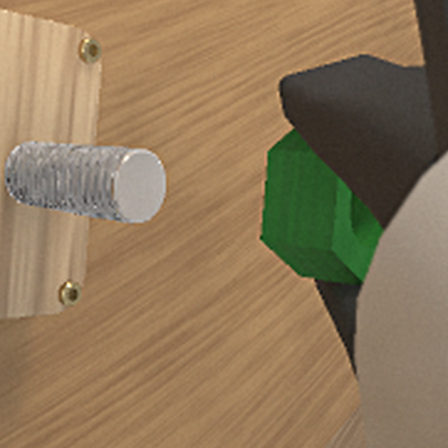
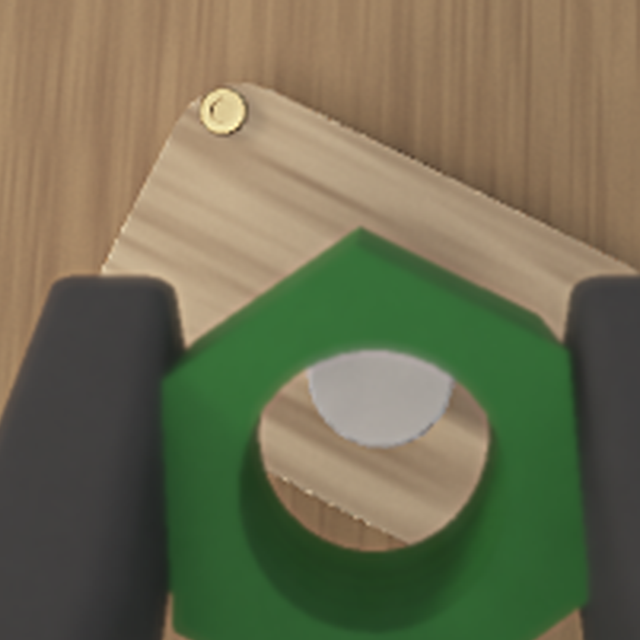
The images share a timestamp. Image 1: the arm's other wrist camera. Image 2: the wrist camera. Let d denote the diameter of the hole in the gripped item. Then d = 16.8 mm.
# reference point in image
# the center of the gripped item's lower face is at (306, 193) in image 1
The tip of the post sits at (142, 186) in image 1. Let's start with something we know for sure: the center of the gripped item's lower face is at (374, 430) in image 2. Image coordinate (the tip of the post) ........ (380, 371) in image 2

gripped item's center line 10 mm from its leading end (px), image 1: (356, 197)
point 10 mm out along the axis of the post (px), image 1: (179, 190)
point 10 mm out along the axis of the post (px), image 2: (378, 391)
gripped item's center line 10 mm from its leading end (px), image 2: (373, 472)
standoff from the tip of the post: 37.1 mm
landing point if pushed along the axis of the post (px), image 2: (382, 347)
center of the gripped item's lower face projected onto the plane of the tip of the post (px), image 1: (150, 182)

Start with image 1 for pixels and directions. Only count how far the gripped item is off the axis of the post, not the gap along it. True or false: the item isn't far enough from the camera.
False

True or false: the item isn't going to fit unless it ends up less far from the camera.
True

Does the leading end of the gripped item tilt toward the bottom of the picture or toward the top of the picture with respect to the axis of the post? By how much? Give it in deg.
2° up

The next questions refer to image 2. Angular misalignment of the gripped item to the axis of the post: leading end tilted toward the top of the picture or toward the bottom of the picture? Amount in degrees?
2° up
